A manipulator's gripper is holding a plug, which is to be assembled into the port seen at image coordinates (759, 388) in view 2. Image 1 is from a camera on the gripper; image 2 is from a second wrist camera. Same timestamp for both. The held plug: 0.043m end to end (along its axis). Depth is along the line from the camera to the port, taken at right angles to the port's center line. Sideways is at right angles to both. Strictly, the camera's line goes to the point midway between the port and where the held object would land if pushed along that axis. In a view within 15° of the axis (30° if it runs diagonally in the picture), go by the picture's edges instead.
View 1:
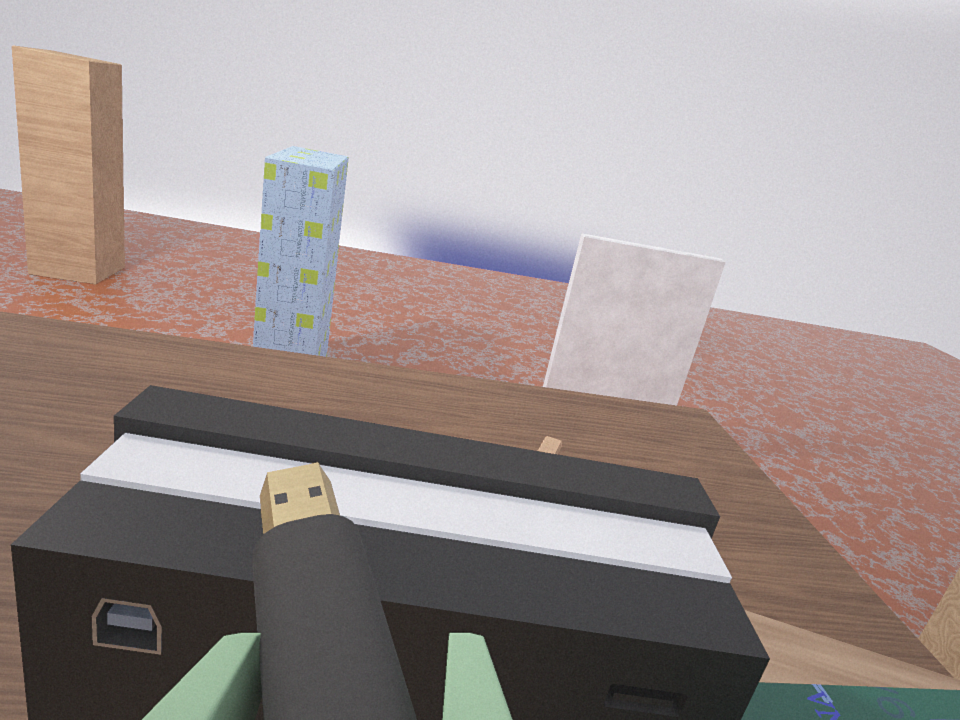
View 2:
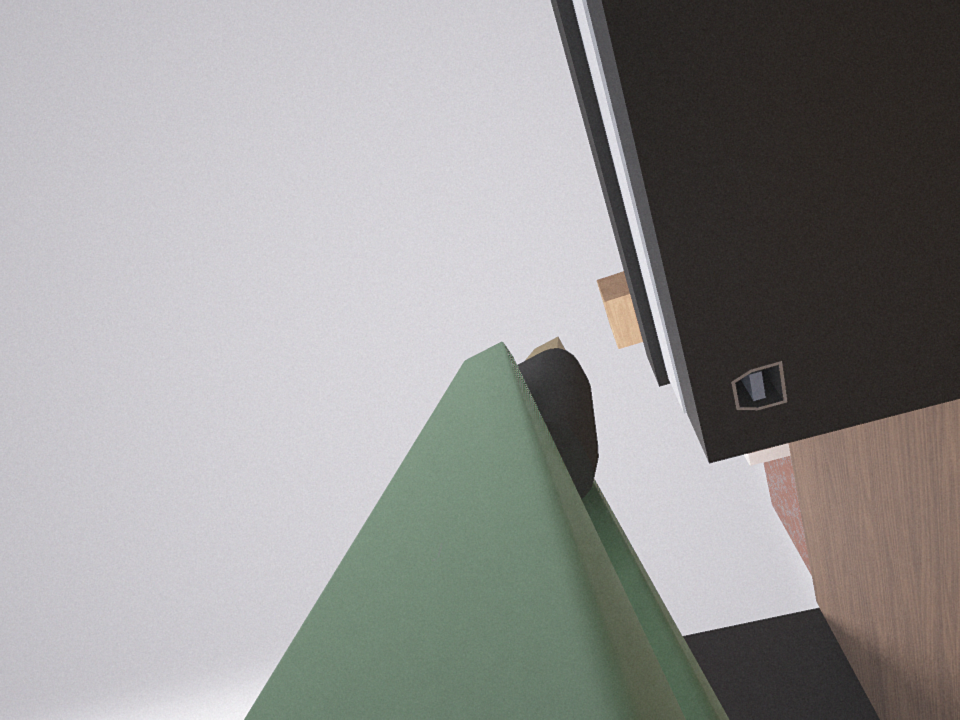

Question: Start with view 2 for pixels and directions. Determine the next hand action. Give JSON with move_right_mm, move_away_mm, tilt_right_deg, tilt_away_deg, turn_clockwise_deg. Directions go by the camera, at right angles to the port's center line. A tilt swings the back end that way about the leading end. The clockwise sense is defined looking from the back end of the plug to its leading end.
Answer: {"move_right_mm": 31.2, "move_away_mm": 27.8, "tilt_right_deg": -2, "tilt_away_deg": 21, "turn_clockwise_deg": 11}

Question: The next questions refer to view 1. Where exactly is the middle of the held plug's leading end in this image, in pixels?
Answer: (296, 492)

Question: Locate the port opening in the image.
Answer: (126, 626)

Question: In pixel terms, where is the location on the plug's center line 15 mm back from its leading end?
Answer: (313, 582)

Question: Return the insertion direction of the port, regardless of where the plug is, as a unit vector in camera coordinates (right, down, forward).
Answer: [0.00, -0.37, 0.93]

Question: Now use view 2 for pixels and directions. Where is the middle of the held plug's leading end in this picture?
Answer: (550, 367)

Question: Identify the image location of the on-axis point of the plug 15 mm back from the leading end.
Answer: (547, 392)

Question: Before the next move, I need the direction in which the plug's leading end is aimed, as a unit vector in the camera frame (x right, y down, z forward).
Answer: [0.14, -0.23, 0.96]

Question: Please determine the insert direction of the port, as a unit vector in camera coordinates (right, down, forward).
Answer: [0.00, -0.55, 0.84]

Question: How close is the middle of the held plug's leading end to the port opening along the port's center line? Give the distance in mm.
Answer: 8.9 mm

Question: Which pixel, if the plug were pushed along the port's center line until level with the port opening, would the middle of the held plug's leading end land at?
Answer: (545, 339)

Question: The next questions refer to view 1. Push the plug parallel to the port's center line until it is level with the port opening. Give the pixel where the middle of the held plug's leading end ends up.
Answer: (314, 453)

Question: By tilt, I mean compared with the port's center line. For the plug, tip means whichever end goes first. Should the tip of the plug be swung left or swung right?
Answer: It should be swung right.

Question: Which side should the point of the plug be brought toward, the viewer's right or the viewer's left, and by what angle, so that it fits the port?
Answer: The viewer's right, 19°
